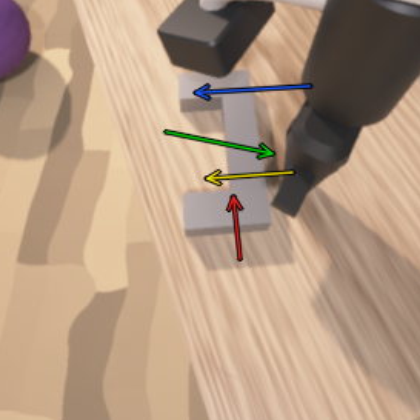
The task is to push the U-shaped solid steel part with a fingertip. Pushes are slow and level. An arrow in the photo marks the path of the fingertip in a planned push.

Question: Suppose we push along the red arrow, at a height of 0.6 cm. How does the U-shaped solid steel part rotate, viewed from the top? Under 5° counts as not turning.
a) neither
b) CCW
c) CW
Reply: a
